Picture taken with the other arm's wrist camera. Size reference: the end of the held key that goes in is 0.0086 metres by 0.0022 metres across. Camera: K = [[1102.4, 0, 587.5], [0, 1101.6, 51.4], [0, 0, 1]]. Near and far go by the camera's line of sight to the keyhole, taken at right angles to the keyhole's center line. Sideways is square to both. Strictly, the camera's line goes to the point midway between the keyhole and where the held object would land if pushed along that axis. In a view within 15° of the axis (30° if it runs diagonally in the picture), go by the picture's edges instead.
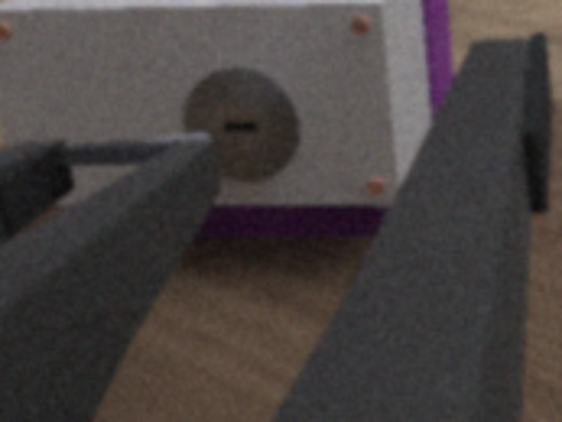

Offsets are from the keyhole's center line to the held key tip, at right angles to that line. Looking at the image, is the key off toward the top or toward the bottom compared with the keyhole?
It's off toward the top of the image.
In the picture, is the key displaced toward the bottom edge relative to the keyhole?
No
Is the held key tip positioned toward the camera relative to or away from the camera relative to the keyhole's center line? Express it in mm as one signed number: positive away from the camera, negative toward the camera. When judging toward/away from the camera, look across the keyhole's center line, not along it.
1
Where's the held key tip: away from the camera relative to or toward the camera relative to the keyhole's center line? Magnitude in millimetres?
away, 1 mm
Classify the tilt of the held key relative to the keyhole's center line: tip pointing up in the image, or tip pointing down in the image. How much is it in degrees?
down, 10°
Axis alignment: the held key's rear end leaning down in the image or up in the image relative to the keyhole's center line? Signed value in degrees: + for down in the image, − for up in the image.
-10
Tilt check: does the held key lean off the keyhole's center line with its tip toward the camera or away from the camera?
away
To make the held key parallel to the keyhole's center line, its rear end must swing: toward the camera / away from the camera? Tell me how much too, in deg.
away, 13°
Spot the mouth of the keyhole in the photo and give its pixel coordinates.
[240, 126]
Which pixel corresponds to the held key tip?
[204, 138]
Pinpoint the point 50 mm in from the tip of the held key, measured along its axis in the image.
[103, 156]
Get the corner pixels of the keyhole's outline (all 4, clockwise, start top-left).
[223, 121], [256, 121], [258, 130], [224, 131]
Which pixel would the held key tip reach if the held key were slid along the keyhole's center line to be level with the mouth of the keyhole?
[230, 118]
